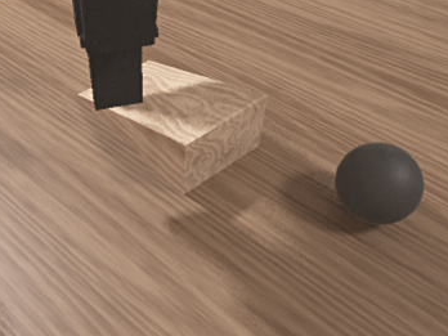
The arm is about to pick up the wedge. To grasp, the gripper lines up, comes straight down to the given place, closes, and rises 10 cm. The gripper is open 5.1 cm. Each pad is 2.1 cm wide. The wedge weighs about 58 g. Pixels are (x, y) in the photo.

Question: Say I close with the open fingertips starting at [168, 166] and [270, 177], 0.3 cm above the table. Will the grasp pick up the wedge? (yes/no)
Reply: no
